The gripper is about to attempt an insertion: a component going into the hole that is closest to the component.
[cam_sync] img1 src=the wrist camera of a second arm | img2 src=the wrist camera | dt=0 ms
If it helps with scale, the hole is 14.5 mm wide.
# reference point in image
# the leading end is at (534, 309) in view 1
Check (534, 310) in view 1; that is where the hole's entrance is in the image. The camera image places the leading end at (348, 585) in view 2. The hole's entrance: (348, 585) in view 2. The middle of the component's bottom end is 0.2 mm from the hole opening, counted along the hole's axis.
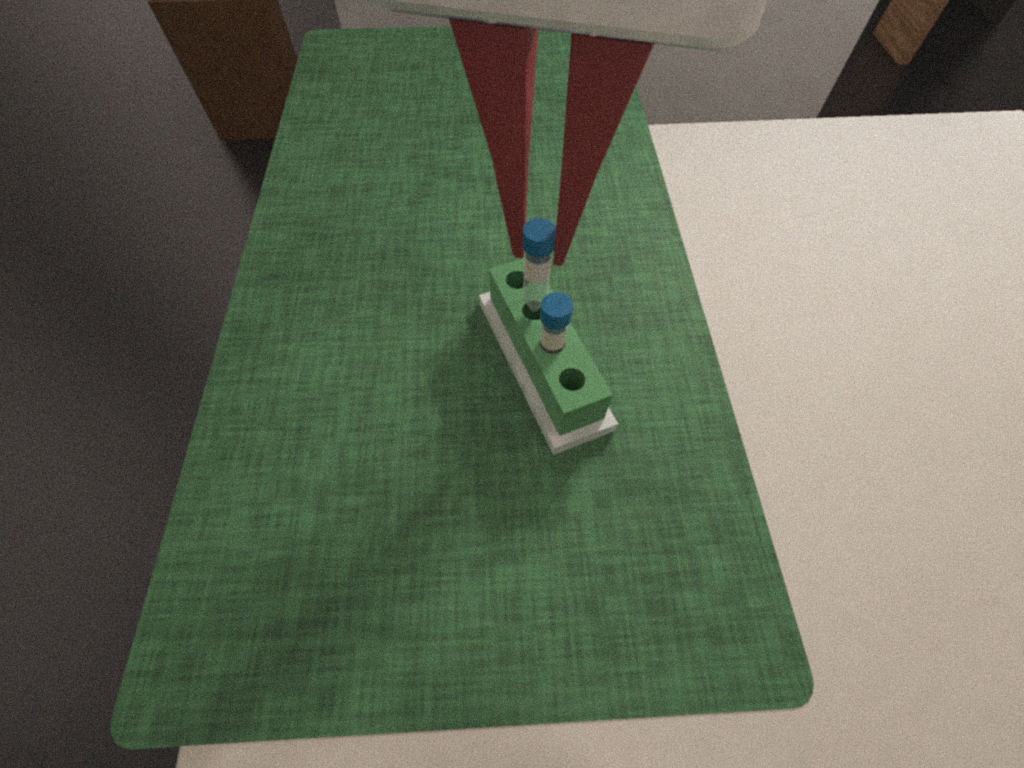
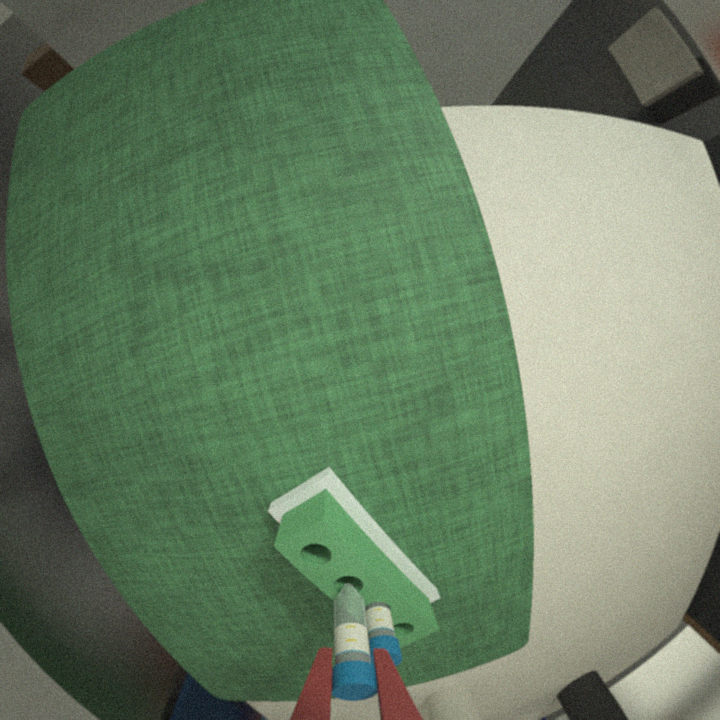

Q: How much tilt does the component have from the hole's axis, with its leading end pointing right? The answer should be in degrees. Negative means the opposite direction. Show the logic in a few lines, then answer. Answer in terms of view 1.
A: Leading end at (534, 309)
50 mm back along its center line: (538, 247)
If it were straight, that would be at (538, 247)
The difference has a component of 0.4 px right
At about 1.99 px/mm, that's 0.4 / 1.99 = 0.2 mm
Its tail end leans asin(0.2 / 50) = 0° that way
Final answer: 0
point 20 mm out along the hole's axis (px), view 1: (535, 287)
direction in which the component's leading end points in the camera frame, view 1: [-0.01, 0.51, 0.86]
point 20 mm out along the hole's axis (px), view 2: (349, 615)
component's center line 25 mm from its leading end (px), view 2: (350, 623)
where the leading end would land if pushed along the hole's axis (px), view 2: (348, 585)
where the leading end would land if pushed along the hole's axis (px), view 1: (534, 309)
